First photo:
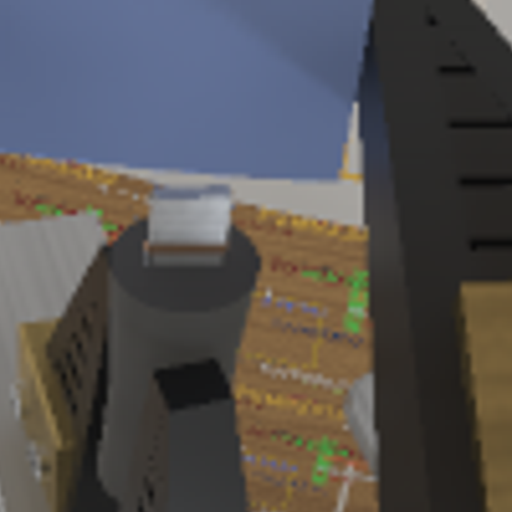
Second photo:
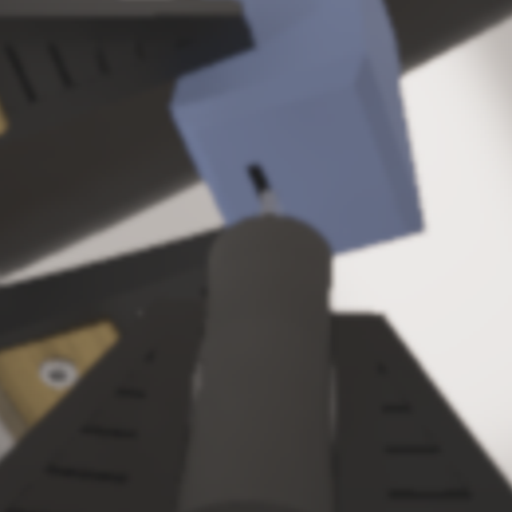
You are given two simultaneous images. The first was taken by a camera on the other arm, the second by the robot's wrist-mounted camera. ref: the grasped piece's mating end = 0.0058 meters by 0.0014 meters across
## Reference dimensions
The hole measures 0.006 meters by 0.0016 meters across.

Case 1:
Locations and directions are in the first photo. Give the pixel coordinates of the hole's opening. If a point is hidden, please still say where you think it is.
(174, 131)

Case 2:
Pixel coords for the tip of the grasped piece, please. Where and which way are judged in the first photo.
(192, 192)

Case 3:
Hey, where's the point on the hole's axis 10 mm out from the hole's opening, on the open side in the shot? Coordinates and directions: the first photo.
(164, 232)

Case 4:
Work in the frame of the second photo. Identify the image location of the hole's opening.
(262, 187)

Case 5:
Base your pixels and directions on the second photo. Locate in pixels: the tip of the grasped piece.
(275, 214)

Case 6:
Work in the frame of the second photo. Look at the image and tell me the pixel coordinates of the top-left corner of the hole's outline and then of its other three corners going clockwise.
(244, 166), (259, 161), (279, 208), (264, 212)

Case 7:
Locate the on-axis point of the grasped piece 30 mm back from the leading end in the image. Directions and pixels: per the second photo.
(258, 469)

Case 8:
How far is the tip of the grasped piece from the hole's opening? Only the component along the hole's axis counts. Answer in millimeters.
8 mm

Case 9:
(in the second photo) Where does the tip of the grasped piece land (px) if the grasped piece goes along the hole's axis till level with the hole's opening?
(278, 168)

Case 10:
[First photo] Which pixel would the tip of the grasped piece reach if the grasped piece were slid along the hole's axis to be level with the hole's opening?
(201, 112)

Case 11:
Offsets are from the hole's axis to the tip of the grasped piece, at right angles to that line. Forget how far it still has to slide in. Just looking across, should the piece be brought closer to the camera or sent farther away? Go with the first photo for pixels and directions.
closer

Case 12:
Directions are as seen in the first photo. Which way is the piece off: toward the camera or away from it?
Away from the camera, 2 mm.

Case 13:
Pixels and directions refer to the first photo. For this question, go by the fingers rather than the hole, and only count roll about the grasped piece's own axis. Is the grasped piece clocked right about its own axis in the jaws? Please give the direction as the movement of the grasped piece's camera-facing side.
No

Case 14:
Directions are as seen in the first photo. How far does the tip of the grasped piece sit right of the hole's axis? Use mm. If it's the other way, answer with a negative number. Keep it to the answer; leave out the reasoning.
2

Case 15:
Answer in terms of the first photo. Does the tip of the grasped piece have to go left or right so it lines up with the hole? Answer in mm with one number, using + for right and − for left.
-2

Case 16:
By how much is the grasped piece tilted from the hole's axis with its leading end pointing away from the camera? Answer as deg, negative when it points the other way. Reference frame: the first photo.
0

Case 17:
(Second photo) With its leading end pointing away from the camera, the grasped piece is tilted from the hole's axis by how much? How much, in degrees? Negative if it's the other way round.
0

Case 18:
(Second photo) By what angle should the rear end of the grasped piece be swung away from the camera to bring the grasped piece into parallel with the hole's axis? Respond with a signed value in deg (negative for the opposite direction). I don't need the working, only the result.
0

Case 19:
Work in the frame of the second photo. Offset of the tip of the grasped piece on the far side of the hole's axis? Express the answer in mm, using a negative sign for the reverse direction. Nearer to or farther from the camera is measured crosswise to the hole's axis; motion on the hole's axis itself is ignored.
-2

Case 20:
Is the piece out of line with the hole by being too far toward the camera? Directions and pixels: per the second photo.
Yes
